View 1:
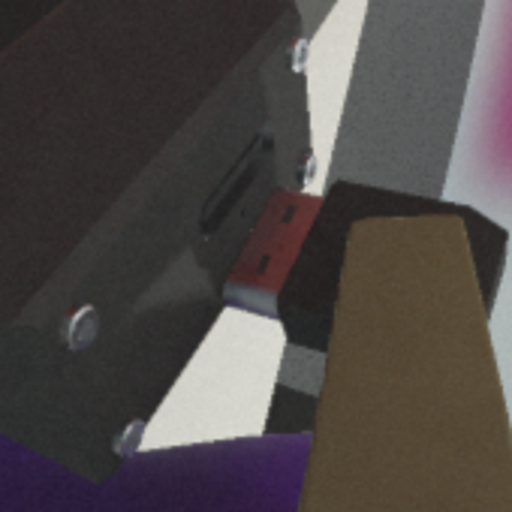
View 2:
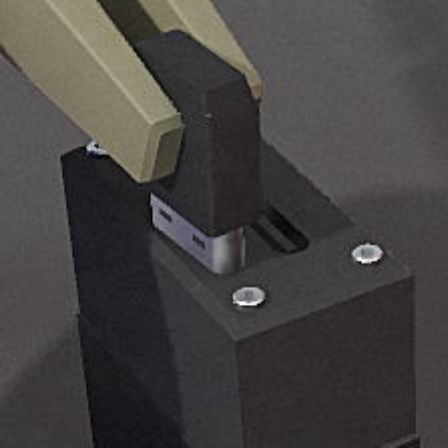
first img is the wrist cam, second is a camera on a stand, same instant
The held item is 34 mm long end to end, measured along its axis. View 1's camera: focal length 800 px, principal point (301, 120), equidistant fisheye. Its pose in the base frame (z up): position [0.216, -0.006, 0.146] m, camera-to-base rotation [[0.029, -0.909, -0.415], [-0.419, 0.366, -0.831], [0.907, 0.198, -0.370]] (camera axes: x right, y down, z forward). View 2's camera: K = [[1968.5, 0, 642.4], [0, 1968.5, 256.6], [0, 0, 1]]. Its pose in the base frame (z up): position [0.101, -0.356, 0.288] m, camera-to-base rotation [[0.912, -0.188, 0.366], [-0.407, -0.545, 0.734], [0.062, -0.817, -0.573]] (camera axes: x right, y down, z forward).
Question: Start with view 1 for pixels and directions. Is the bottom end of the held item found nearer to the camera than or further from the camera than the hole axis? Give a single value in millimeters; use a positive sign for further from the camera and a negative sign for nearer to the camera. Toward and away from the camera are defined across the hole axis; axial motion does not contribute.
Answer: 10
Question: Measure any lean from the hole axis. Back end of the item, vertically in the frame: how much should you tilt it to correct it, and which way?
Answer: 2°, down
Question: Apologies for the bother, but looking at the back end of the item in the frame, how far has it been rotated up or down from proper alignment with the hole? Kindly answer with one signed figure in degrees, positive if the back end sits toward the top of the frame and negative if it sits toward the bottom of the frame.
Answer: +2°
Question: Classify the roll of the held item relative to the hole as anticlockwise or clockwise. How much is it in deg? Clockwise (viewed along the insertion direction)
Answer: 7 degrees anticlockwise
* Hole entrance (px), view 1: (239, 178)
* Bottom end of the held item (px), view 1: (253, 245)
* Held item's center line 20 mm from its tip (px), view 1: (387, 277)
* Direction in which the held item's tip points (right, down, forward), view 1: [-0.92, -0.16, 0.36]
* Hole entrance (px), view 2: (267, 221)
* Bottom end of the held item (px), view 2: (198, 243)
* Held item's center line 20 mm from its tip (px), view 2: (193, 139)
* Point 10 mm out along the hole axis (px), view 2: (264, 171)
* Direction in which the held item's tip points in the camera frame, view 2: [-0.10, 0.81, 0.58]
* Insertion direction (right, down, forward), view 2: [-0.06, 0.82, 0.57]
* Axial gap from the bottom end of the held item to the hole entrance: 0 mm
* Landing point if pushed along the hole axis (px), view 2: (198, 245)
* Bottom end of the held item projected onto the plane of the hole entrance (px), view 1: (250, 244)
